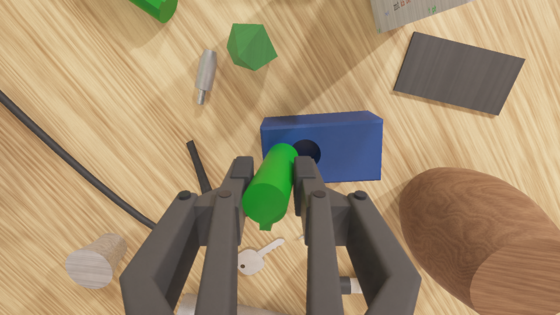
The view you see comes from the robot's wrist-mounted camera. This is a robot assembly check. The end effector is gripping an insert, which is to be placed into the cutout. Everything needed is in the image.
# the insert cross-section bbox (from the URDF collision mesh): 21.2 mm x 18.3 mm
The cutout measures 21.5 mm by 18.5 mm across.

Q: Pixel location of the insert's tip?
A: [282, 158]

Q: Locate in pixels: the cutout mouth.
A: [305, 154]

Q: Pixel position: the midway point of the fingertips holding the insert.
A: [273, 175]

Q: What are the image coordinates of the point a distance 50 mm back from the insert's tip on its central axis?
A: [267, 196]

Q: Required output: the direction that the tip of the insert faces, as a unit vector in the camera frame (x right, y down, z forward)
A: [0.15, -0.32, 0.94]

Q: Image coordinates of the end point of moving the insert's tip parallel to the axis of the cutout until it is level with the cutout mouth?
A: [283, 156]

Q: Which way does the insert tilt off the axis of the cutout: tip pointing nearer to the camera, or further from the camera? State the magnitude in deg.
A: 0°

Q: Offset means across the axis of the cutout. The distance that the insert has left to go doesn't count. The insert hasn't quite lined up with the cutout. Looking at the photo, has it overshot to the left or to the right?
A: It has overshot to the left.

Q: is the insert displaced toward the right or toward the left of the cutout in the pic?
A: toward the left

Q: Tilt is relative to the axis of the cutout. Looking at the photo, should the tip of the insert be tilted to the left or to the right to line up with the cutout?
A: To the left.

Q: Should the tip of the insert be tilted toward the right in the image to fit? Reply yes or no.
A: no
